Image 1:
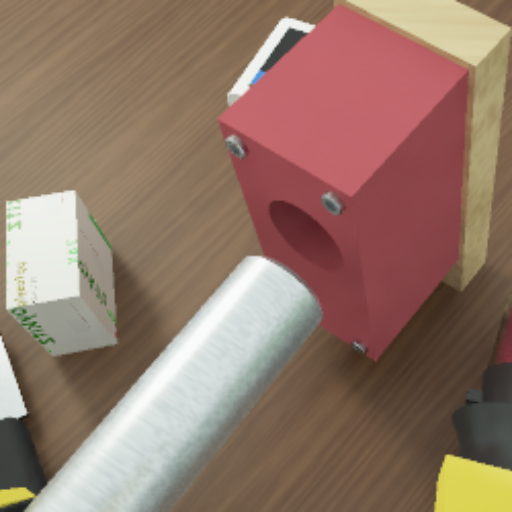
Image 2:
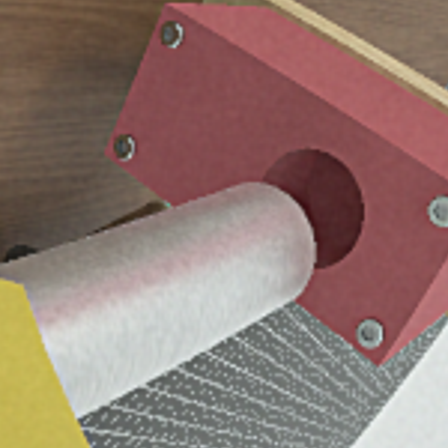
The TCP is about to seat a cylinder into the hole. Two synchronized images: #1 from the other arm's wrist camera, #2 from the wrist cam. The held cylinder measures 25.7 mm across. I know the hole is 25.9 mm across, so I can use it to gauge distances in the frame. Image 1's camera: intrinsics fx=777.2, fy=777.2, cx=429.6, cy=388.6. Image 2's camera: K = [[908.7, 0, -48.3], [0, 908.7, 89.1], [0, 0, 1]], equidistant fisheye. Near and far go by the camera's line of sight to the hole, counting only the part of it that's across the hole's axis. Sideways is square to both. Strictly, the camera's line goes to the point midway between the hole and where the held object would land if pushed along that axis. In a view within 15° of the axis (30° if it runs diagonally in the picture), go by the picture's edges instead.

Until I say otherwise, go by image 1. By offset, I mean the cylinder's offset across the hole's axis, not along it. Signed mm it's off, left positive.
-4.9 mm
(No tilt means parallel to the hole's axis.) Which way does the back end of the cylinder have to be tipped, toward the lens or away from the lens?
Away from the lens
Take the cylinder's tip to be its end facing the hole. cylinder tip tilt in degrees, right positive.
-2
